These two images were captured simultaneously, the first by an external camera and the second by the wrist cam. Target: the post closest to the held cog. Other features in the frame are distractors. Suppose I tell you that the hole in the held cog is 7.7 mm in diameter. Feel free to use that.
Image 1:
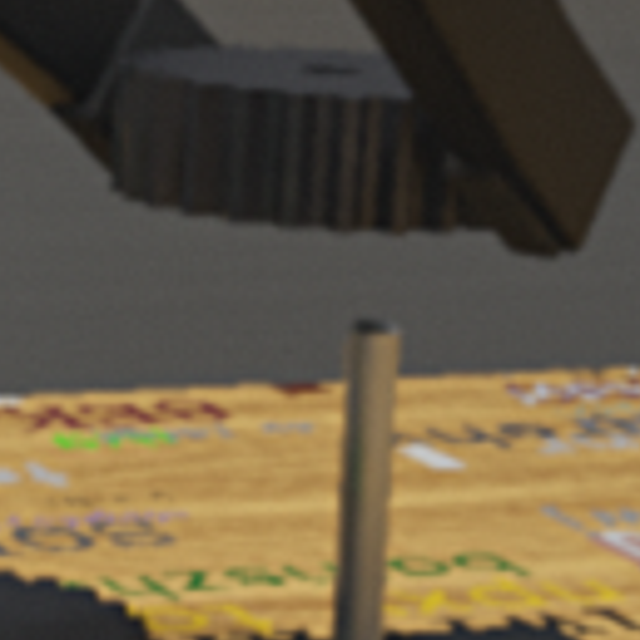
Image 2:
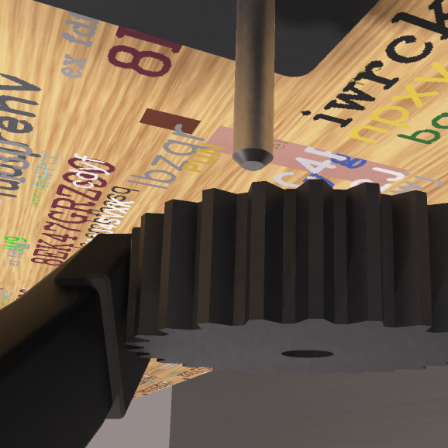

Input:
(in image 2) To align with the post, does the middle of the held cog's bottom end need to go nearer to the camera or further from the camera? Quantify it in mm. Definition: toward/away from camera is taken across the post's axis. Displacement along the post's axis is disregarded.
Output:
0 mm

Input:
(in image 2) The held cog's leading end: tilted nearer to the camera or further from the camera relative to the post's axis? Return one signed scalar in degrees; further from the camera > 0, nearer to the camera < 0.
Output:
-1

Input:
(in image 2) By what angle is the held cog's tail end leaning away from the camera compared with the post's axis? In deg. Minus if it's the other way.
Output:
1
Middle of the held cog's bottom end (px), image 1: x=321, y=199
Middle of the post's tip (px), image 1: x=373, y=318
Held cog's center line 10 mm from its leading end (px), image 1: x=326, y=120
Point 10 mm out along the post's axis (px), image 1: x=378, y=238
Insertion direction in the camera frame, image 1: [-0.02, 0.99, 0.16]
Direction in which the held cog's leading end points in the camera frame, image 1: [-0.04, 0.99, 0.15]
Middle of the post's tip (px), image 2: x=252, y=165
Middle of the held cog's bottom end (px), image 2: x=307, y=248
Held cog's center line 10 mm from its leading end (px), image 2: x=307, y=312
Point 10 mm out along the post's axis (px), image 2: x=251, y=225
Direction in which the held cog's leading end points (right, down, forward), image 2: [0.01, -0.97, 0.23]
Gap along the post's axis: 14 mm
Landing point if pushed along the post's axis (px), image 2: x=307, y=165
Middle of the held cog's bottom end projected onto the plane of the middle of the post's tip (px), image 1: x=315, y=307

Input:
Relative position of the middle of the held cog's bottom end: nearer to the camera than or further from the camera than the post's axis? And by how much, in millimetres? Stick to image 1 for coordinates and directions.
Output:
5 mm further
